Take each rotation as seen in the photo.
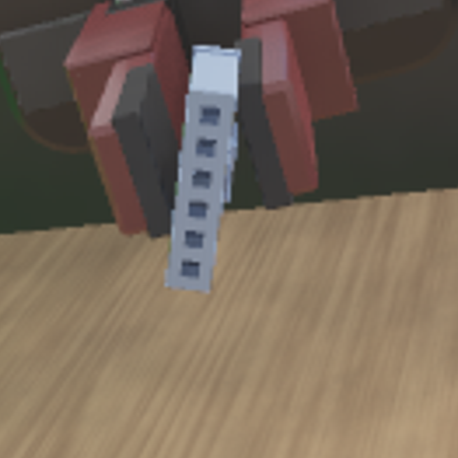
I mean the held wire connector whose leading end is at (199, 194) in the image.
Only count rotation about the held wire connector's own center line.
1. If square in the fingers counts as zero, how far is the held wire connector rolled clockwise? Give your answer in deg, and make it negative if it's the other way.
23
